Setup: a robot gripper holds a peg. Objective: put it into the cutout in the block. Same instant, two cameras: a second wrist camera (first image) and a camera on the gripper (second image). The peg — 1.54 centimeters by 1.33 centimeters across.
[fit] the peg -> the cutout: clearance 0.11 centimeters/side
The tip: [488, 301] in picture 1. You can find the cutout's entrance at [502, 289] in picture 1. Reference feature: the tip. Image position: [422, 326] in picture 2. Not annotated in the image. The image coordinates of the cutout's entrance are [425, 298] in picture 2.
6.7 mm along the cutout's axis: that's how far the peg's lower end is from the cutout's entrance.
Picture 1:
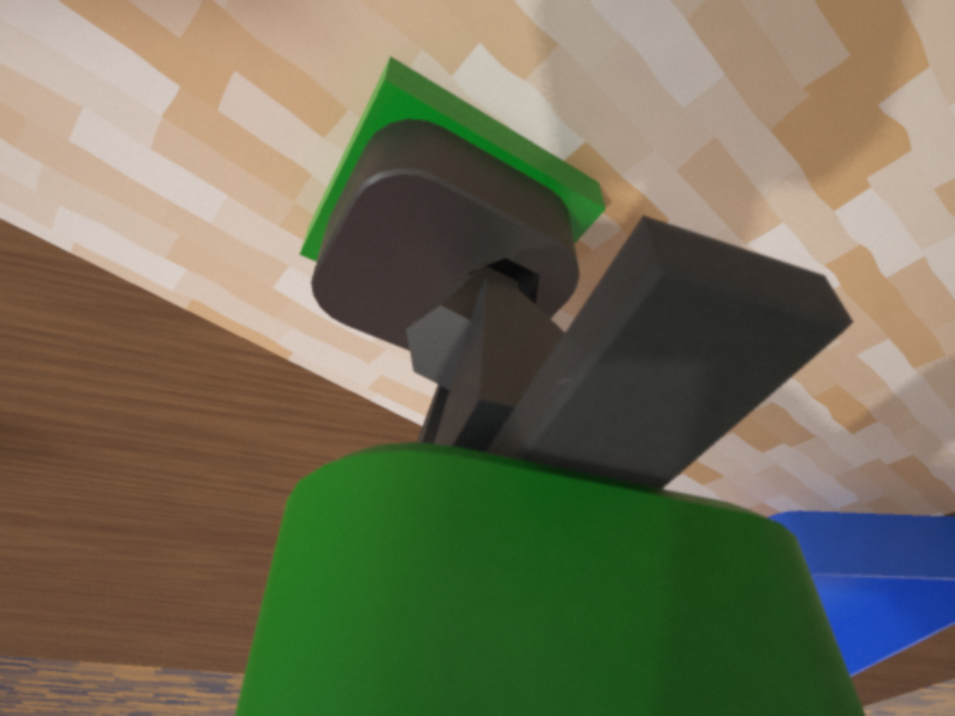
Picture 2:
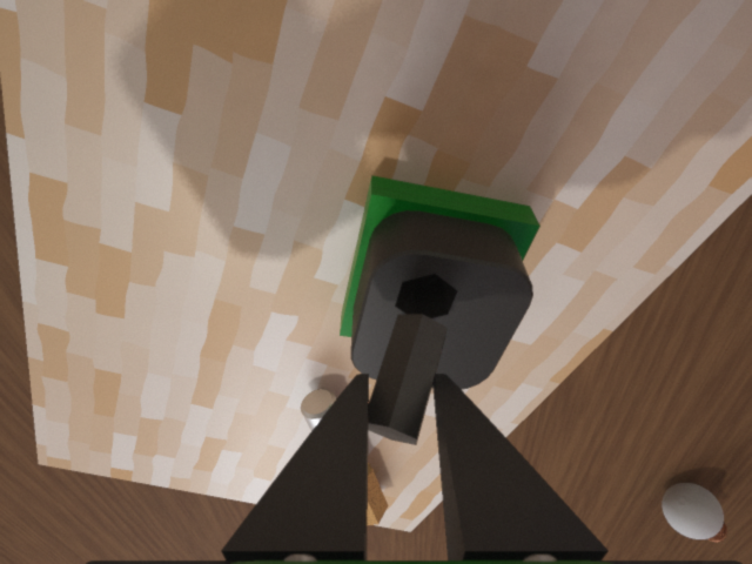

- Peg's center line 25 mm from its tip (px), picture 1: [454, 341]
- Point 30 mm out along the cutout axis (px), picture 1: [507, 395]
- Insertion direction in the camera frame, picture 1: [0.00, -0.74, 0.67]
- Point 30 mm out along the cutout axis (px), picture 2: [437, 386]
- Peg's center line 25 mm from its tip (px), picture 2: [395, 416]
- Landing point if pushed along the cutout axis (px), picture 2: [420, 309]
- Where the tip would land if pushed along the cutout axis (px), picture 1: [487, 280]
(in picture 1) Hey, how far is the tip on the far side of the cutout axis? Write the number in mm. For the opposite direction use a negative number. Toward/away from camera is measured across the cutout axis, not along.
-2.8
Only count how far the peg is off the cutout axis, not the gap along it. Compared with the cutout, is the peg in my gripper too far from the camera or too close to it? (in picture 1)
It's too close to the camera.
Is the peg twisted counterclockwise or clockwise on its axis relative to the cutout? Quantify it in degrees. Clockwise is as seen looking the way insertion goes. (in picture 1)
Counterclockwise, 11.8°
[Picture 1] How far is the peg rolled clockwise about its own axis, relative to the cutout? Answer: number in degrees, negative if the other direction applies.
-11.8
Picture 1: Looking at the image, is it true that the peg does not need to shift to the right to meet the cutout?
No
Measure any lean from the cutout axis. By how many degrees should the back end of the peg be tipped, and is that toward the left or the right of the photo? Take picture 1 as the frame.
13.4°, toward the right.
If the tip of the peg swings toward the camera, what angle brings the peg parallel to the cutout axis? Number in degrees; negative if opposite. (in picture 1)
26.1
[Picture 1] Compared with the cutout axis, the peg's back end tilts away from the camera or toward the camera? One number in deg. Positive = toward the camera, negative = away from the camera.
26.1
